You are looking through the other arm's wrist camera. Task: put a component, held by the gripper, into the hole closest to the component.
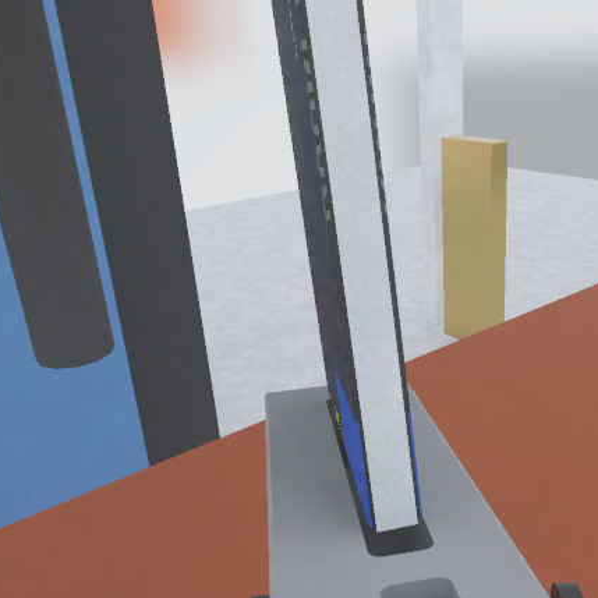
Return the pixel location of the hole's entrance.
[367, 455]
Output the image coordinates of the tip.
[364, 440]
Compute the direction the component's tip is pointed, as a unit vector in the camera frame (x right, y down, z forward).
[0.11, 0.96, 0.26]
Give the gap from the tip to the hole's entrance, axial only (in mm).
1 mm
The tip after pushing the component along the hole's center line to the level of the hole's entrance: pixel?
[365, 446]
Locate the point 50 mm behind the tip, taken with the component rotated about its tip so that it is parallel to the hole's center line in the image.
[341, 163]
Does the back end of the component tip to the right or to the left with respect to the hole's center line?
left
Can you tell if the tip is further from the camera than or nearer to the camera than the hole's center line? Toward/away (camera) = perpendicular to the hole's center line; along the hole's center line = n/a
further
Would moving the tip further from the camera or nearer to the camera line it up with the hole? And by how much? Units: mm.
nearer, 4 mm
